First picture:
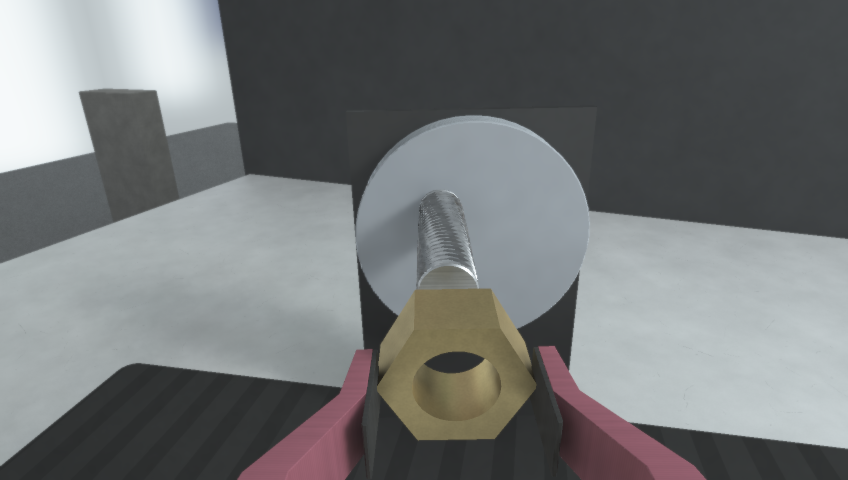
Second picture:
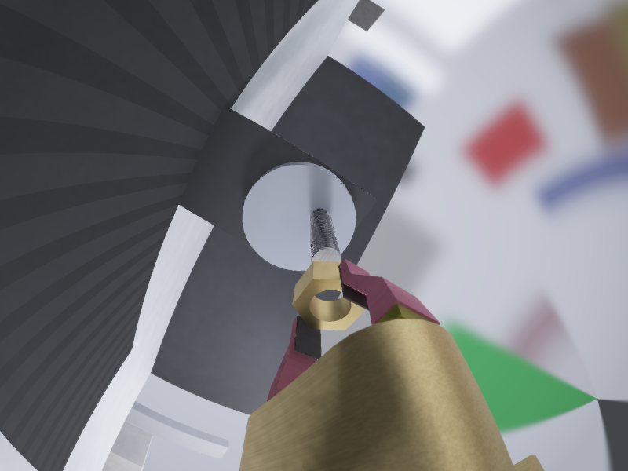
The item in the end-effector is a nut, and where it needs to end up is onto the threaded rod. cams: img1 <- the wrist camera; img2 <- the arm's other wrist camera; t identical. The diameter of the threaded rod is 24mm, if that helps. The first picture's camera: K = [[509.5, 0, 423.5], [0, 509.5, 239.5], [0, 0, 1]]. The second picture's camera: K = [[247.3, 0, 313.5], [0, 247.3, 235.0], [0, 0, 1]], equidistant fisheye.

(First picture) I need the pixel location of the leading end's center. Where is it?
[452, 342]
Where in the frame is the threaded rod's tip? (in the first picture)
[448, 292]
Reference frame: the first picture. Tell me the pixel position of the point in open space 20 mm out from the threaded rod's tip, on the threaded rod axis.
[450, 321]
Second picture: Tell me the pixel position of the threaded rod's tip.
[326, 261]
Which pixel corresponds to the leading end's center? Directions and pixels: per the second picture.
[329, 286]
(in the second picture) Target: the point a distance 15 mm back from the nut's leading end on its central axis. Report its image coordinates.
[330, 301]
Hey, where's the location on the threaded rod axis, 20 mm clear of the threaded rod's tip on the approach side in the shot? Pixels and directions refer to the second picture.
[328, 276]
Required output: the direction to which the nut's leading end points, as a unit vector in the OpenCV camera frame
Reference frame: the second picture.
[0.02, -0.40, 0.92]
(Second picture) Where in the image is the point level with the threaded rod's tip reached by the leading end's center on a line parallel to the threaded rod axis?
[326, 261]
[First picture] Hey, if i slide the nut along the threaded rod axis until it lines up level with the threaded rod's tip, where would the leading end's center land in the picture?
[448, 293]
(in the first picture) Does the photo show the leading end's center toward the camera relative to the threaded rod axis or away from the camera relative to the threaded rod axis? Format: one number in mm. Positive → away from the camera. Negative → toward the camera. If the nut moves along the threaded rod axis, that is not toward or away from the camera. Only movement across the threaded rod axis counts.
0.2
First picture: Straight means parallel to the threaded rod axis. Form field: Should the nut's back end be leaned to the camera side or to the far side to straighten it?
The back end should be leaned 3° to the camera side.
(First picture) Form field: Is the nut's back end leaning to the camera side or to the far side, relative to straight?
The back end leans 3° to the far side.
